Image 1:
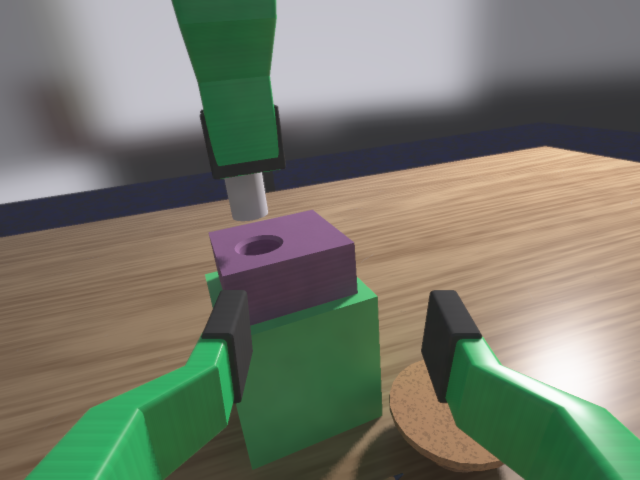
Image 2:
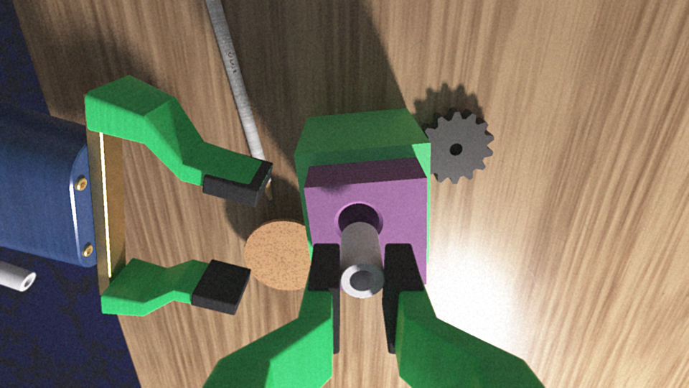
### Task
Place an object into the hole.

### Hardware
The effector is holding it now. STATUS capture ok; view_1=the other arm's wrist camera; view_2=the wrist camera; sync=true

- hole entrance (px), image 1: (259, 244)
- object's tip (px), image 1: (250, 214)
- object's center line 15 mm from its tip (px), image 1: (243, 176)
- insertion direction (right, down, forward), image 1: [0.10, 0.91, 0.40]
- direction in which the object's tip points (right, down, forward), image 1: [0.10, 0.91, 0.40]
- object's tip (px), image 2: (359, 238)
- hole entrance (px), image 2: (358, 223)
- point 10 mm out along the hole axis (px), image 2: (359, 237)
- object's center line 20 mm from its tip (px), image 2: (361, 272)
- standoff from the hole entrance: 13 mm
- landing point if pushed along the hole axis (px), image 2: (358, 220)
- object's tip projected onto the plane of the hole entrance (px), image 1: (255, 245)
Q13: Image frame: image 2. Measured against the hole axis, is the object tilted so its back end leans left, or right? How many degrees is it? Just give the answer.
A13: 0°
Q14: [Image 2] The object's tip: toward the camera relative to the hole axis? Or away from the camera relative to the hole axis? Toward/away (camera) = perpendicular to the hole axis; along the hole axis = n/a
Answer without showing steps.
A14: toward
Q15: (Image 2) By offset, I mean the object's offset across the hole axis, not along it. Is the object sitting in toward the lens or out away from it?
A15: in
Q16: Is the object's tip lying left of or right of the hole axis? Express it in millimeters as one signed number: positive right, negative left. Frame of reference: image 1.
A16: -1
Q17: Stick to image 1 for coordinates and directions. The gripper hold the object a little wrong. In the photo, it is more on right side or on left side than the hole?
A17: Left side
